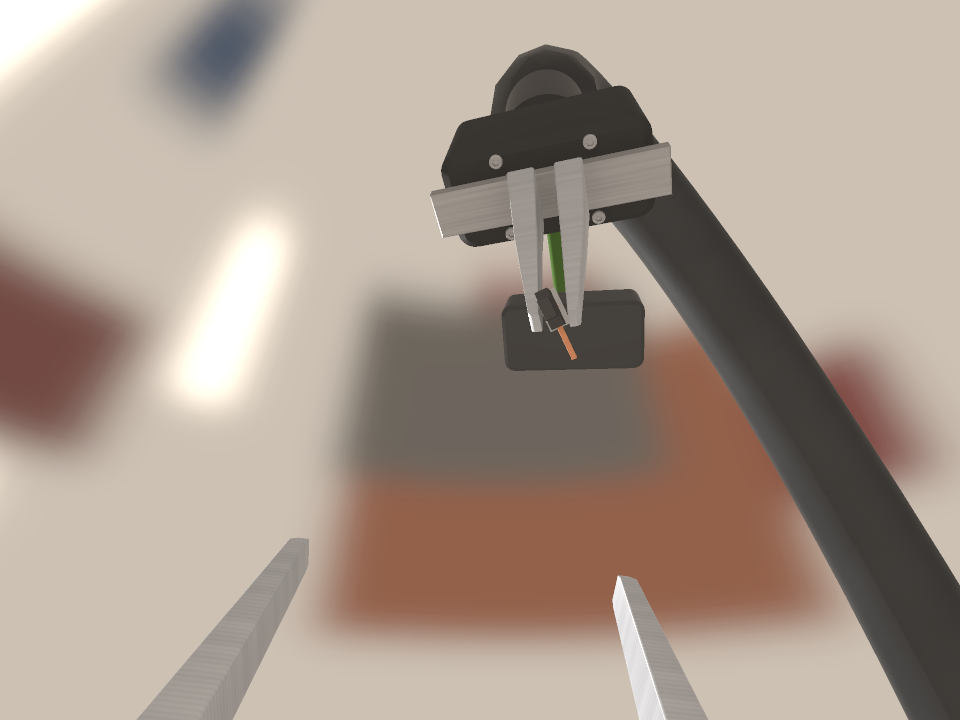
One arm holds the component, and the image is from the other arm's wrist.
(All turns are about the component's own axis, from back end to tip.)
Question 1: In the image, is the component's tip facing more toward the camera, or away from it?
Toward
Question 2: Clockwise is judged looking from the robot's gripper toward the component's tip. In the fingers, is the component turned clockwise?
Yes
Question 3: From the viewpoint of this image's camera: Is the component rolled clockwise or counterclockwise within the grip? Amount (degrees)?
Counterclockwise, 17°
